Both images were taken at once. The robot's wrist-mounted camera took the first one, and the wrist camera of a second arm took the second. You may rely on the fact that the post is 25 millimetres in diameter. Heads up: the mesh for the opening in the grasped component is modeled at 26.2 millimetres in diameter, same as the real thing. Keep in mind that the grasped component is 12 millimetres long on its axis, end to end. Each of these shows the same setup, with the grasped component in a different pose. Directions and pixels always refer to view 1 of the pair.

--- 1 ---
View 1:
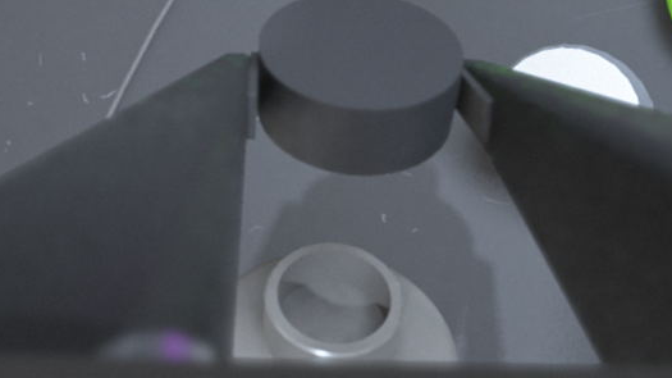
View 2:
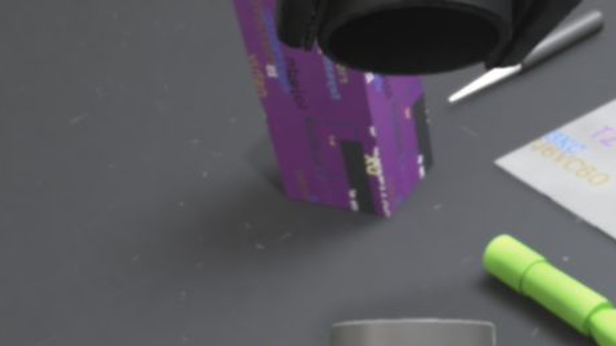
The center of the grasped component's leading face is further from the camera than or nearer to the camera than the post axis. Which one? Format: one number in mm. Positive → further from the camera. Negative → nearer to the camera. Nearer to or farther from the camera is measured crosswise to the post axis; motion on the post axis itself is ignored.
0
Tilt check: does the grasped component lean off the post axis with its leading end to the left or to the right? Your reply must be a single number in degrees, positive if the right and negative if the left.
-0.2

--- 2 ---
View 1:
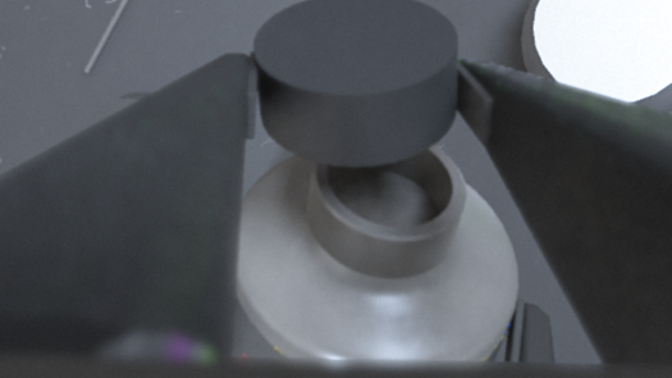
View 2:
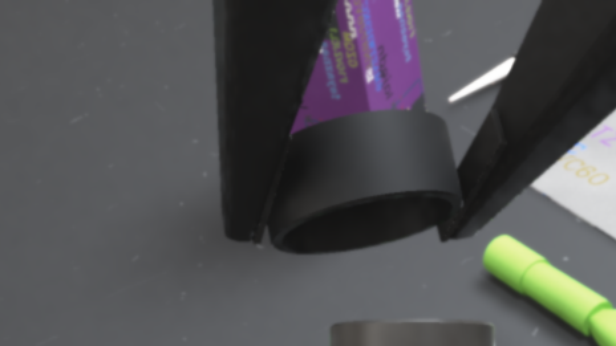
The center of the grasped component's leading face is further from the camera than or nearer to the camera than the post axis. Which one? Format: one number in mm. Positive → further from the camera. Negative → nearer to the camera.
-2
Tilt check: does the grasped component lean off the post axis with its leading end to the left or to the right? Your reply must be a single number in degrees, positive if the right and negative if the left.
10.7
